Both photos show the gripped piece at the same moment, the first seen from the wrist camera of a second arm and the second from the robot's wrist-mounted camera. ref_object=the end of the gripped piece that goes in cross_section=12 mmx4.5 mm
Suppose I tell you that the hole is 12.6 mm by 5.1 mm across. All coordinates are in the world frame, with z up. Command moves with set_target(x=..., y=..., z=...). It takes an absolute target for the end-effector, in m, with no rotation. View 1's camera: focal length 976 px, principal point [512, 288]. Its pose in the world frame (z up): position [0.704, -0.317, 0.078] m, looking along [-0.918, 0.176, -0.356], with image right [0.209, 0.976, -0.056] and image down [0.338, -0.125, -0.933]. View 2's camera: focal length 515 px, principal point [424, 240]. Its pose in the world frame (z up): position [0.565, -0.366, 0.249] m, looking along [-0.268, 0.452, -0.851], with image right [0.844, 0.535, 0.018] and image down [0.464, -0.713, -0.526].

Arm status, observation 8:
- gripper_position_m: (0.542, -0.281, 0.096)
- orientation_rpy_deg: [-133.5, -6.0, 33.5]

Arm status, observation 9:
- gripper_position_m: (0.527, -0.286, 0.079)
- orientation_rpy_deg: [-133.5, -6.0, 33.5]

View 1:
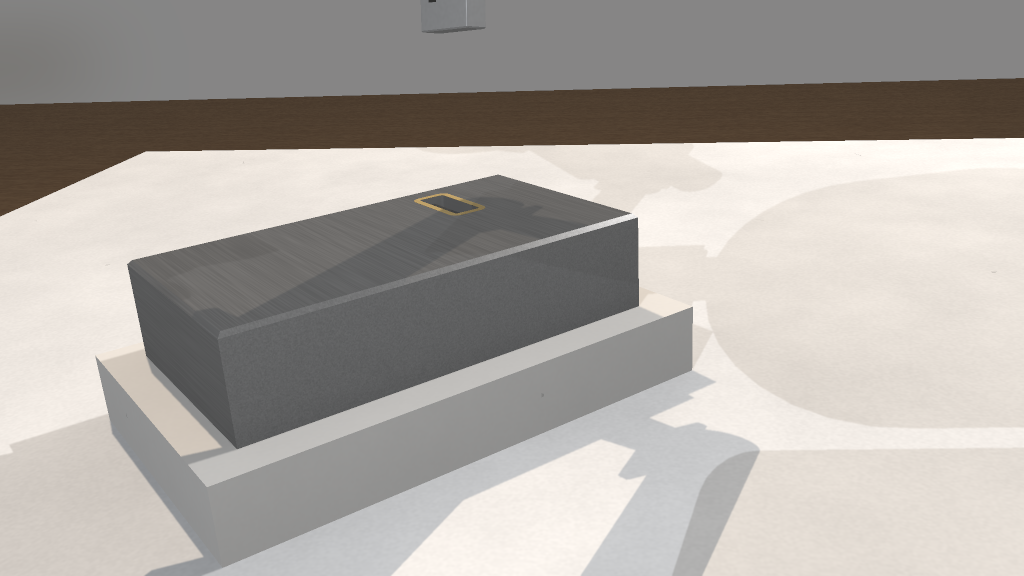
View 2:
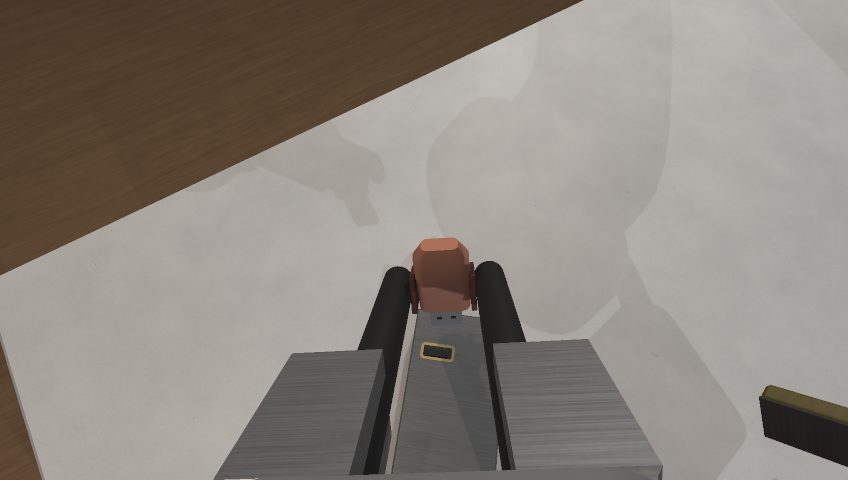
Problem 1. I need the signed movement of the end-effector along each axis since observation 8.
(-0.015, -0.005, -0.017)
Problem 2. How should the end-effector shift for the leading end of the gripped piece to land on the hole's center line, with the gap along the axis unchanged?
set_target(x=0.526, y=-0.289, z=0.079)
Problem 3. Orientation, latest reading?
[-133.5, -6.0, 33.5]
